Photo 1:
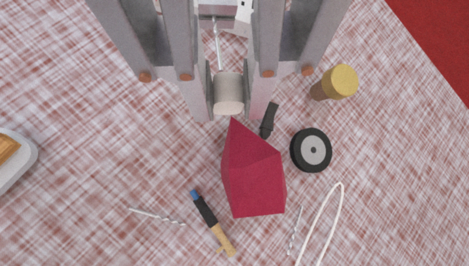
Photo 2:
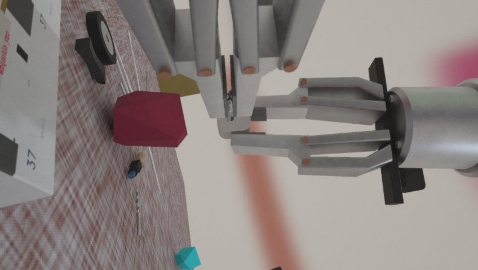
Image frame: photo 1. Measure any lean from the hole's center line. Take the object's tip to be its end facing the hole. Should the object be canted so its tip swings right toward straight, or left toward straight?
Left
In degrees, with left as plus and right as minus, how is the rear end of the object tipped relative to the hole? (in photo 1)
+5°
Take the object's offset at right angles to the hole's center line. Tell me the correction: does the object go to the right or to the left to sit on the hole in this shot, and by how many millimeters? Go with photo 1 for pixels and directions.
To the right, 4.7 millimeters
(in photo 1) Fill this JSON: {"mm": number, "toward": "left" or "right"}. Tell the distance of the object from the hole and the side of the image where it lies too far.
{"mm": 4.7, "toward": "left"}
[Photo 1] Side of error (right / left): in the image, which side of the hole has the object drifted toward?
Left
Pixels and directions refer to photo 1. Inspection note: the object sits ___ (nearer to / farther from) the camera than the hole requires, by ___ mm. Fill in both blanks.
Farther from, 1.5 mm
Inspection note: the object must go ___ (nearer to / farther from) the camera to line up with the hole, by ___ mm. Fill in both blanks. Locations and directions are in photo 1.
Nearer to, 1.5 mm
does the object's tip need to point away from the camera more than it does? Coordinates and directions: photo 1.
no
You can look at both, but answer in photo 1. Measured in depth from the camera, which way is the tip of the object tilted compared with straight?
Away from the camera
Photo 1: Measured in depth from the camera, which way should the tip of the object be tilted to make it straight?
Toward the camera
